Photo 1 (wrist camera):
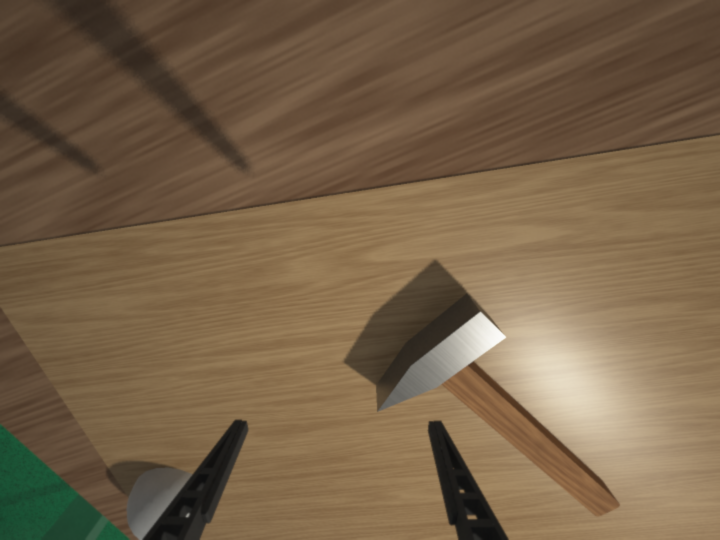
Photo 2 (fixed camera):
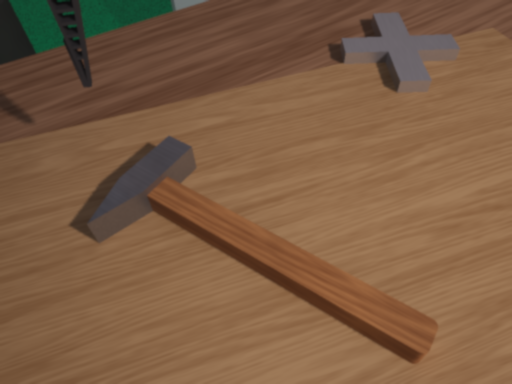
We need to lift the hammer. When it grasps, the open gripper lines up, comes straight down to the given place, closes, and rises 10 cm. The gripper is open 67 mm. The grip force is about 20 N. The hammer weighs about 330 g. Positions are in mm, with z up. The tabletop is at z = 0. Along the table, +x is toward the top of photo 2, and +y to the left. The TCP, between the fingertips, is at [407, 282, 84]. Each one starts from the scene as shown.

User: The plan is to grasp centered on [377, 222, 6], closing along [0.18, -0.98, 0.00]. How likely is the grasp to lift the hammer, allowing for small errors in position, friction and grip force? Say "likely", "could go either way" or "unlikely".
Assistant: unlikely

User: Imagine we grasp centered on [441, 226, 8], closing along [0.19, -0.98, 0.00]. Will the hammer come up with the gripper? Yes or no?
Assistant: No

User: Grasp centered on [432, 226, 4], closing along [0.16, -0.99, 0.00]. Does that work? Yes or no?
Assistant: No
